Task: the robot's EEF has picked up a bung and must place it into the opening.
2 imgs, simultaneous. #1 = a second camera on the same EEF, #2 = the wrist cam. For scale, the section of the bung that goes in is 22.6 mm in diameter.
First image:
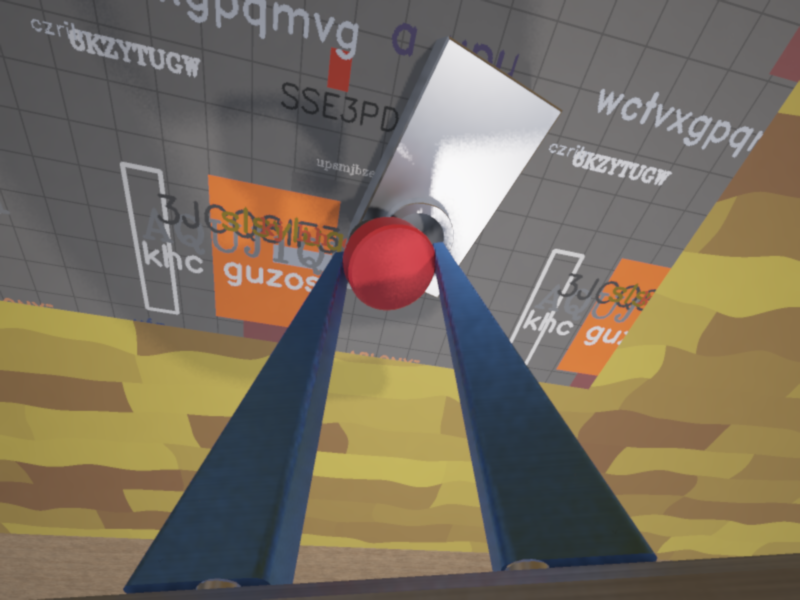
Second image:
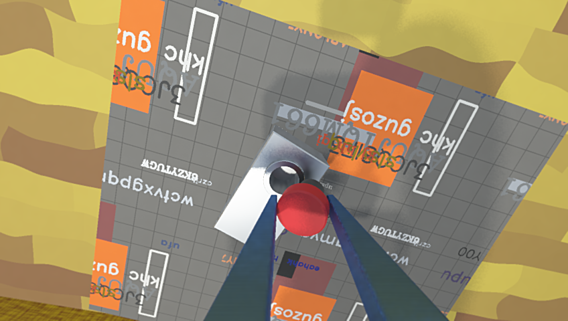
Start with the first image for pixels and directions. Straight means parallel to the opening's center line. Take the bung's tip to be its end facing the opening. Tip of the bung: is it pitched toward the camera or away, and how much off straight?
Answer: Away, 6°
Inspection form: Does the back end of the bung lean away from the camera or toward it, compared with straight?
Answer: The back end leans 6° toward the camera.
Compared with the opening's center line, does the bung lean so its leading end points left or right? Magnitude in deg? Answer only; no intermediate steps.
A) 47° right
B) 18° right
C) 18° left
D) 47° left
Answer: C
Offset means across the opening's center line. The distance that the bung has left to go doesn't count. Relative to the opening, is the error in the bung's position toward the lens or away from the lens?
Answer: Toward the lens
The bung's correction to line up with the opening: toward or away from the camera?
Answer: Away
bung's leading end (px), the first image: [370, 242]
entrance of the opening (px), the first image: [418, 238]
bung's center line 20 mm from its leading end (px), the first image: [384, 258]
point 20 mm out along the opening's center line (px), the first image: [420, 258]
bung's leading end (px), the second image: [311, 191]
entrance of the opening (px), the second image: [283, 180]
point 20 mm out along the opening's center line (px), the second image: [284, 191]
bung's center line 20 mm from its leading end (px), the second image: [305, 204]
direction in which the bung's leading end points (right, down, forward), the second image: [0.31, -0.32, 0.89]
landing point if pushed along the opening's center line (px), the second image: [309, 186]
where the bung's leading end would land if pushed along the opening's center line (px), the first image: [371, 233]
